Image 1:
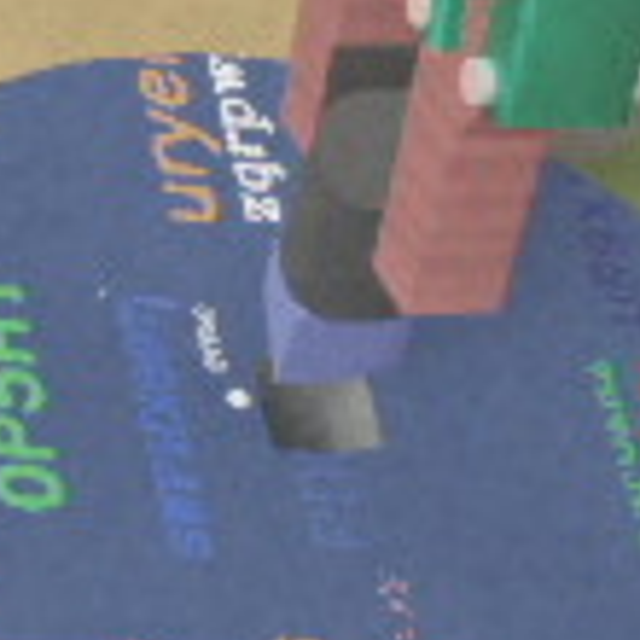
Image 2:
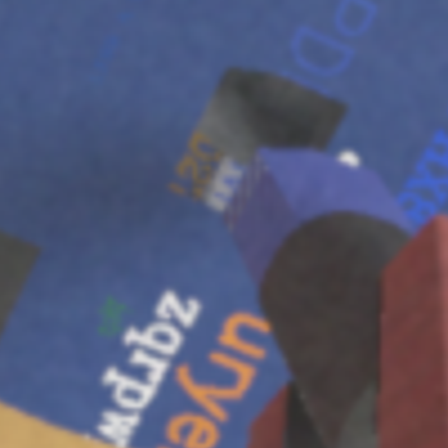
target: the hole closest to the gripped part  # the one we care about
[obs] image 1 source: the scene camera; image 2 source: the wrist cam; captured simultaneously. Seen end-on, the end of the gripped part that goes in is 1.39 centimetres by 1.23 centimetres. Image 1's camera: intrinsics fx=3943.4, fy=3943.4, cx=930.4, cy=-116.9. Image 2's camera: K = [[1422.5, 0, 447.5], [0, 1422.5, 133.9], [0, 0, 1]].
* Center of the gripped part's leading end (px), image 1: [331, 332]
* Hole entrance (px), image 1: [317, 407]
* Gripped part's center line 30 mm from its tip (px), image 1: [376, 198]
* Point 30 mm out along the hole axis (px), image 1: [438, 245]
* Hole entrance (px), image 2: [269, 124]
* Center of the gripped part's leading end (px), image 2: [295, 200]
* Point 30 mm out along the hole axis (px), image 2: [238, 267]
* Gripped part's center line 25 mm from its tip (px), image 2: [369, 329]
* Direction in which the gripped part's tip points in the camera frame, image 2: [-0.37, -0.45, 0.82]
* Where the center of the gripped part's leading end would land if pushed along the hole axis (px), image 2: [304, 143]
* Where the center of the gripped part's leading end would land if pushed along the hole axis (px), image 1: [280, 401]

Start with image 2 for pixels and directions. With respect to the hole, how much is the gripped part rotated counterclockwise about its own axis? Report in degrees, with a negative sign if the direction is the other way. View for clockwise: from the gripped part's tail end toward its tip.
-3

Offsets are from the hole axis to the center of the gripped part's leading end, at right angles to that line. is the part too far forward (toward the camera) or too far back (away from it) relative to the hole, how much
too far back, 2 mm

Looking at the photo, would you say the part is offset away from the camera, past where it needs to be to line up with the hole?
Yes

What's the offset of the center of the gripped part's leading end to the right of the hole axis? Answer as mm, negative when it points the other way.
4

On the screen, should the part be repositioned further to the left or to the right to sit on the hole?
It should be repositioned further to the left.

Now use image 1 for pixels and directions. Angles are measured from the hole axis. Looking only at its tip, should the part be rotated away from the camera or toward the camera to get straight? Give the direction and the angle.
Toward the camera, 19°

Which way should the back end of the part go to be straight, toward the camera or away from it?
Away from the camera, by 19°.
